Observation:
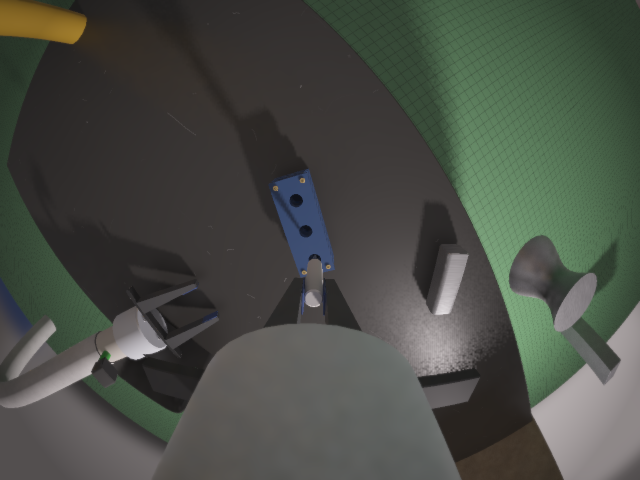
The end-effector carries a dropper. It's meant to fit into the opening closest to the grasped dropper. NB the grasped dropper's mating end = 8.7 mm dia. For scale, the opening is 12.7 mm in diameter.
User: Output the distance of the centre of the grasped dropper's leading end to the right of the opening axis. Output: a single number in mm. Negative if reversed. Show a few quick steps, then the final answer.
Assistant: Leading end at (315, 255), opening at (314, 259)
Gap along the axis ≈ 9.6 mm
Pushed straight in, it lands at (315, 251)
Its miss has a component of 0.1 px to the right
Scale that way ≈ 1.01 px/mm
Offset = 0.1 / 1.01 = 0.1 mm
Final answer: 0.1
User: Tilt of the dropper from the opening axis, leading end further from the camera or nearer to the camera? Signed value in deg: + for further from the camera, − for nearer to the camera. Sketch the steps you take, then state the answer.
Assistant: If it were straight, the dropper would be seen about 26° from end-on
It's seen about 17° from end-on
Its tail end leans 26 - 17 = 9° nearer to the camera, so its leading end points further from the camera
Final answer: 9
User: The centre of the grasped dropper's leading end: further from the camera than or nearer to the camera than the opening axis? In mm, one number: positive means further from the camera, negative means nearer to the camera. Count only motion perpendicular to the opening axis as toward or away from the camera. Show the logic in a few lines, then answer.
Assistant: Leading end at (315, 255), opening at (314, 259)
Gap along the axis ≈ 9.6 mm
Pushed straight in, it lands at (315, 251)
Its miss has a component of 8.5 px nearer to the camera
Scale that way ≈ 0.9 px/mm
Offset = 8.5 / 0.9 = 9.4 mm
Final answer: -9.4
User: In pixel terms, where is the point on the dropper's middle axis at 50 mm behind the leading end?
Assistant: (314, 274)
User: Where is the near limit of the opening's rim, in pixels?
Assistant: (315, 253)
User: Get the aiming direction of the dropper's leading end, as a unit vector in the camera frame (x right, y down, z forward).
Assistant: [-0.01, -0.24, 0.97]
